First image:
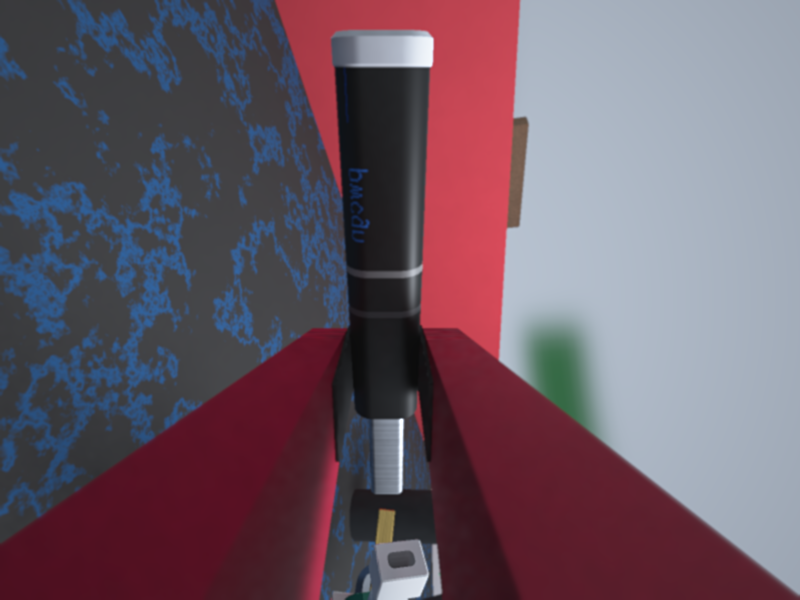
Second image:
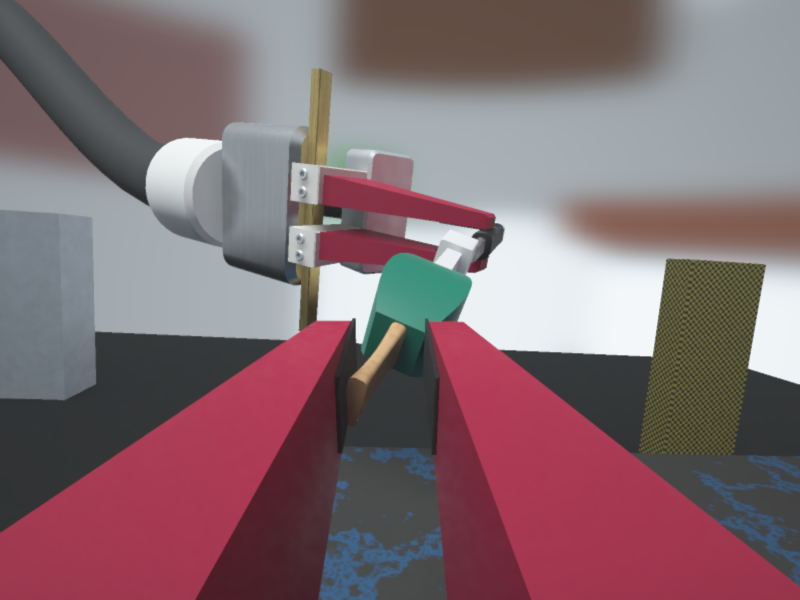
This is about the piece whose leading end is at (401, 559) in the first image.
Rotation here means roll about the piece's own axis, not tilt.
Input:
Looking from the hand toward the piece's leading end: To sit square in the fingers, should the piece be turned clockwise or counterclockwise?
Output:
Counterclockwise
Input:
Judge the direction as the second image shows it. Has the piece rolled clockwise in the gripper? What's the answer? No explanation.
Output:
Yes
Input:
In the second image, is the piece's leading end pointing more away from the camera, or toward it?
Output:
Away
